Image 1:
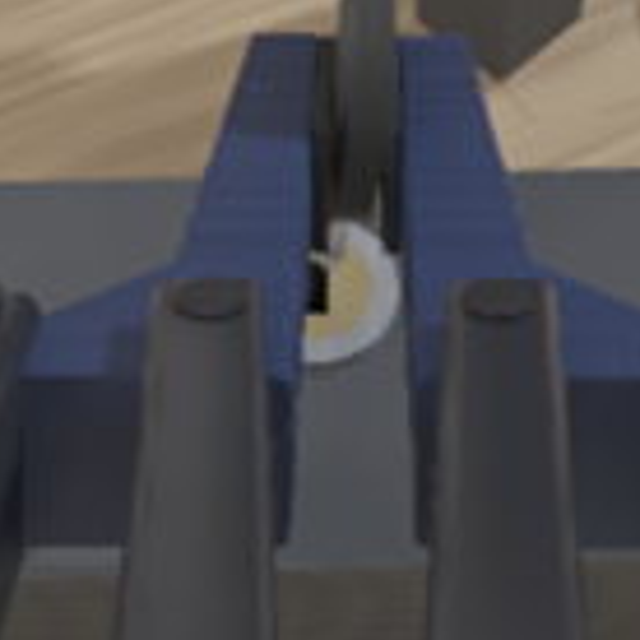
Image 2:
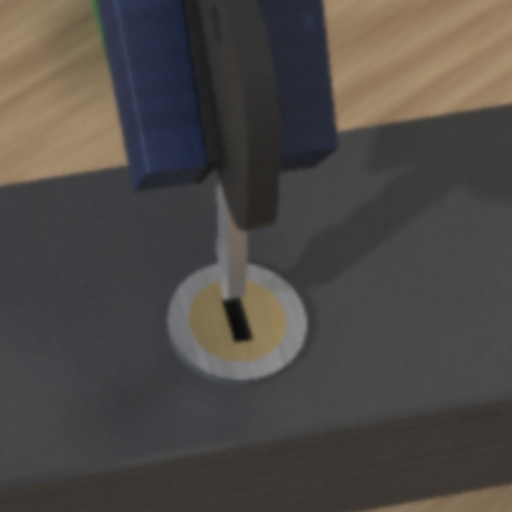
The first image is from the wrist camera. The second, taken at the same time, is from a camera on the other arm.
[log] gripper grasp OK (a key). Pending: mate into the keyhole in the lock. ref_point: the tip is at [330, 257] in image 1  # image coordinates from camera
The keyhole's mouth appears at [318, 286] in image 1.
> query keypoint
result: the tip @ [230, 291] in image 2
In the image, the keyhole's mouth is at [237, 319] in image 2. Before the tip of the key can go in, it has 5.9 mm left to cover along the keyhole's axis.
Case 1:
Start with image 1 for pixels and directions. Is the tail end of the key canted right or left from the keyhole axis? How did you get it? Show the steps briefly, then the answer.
Tip at [330, 257]
30 mm back along its center line: [356, 85]
If it were straight, that would be at [329, 65]
The difference has a component of 26.4 px right
At about 10.61 px/mm, that's 26.4 / 10.61 = 2.5 mm
Its tail end leans asin(2.5 / 30) = 5° that way, so its tip points left
=> right
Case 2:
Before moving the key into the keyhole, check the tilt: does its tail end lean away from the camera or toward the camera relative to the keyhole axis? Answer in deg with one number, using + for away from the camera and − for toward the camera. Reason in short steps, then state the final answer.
Tip at [330, 257]
30 mm back along its center line: [356, 85]
If it were straight, that would be at [329, 65]
The difference has a component of 19.6 px toward the camera
At about 8.26 px/mm, that's 19.6 / 8.26 = 2.4 mm
Its tail end leans asin(2.4 / 30) = 5° that way, so its tip points away from the camera
=> -5
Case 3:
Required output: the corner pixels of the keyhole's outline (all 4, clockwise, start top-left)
[306, 260], [329, 259], [330, 314], [306, 315]
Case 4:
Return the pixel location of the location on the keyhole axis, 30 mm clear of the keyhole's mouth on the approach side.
[315, 102]
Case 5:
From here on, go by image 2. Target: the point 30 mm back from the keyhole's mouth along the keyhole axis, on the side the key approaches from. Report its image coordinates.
[266, 171]
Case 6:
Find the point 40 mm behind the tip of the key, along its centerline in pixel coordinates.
[232, 54]
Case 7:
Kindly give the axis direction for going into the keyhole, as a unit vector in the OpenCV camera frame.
[0.00, 0.48, 0.88]
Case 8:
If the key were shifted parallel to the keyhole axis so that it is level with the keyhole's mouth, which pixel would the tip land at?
[226, 318]
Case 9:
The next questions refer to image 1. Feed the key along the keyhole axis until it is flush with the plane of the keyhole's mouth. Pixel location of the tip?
[330, 290]
